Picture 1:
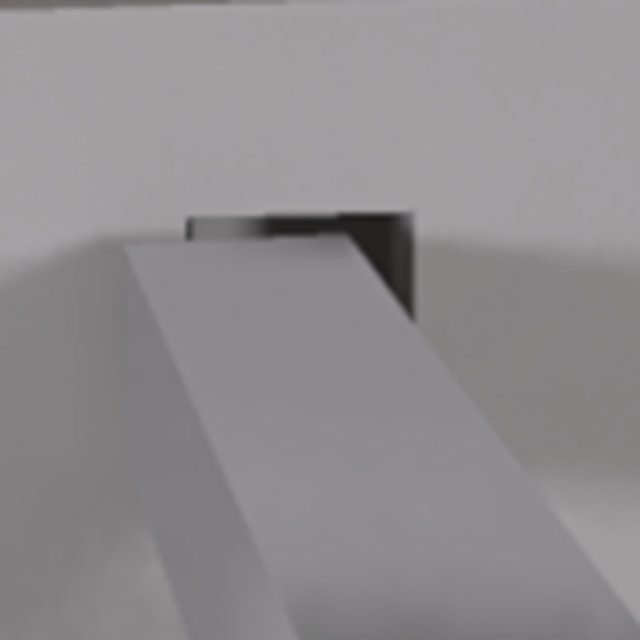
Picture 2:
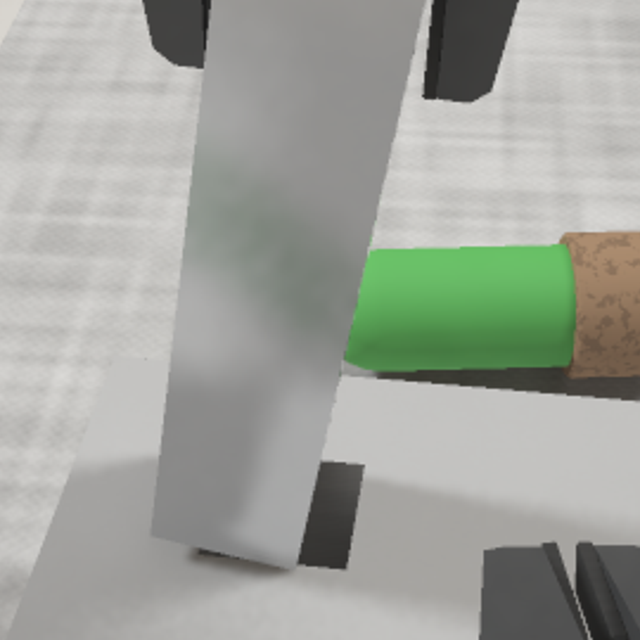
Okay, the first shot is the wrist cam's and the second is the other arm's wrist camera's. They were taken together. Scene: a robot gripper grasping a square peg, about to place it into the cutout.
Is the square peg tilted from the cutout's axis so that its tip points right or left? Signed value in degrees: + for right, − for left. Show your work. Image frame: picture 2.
Tip at (238, 497)
50 mm back along its center line: (304, 117)
If it were straight, that would be at (212, 84)
The difference has a component of 90.2 px right
At about 11.86 px/mm, that's 90.2 / 11.86 = 7.6 mm
Its rear end leans asin(7.6 / 50) = 9° that way, so its tip points left
Final answer: -9

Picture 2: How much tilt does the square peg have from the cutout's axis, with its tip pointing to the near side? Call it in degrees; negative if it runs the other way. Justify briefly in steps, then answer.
If it were straight, the square peg would be seen about 45° from end-on
It's seen about 40° from end-on
Its rear end leans 45 - 40 = 5° to the near side, so its tip points to the far side
Final answer: -5

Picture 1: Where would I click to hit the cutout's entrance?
(301, 324)

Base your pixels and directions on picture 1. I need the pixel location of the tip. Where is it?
(234, 346)

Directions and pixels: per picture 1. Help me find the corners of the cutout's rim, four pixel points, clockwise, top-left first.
(185, 217), (414, 210), (414, 428), (191, 433)

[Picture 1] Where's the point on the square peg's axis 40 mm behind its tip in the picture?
(367, 603)

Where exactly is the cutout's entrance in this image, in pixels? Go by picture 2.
(283, 508)

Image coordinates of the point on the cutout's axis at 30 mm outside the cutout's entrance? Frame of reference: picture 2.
(276, 286)

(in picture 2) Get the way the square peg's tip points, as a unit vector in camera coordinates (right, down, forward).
[-0.14, 0.71, 0.69]

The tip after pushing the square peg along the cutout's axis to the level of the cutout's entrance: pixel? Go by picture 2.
(239, 510)

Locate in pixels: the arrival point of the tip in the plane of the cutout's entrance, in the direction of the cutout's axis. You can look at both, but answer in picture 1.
(233, 338)
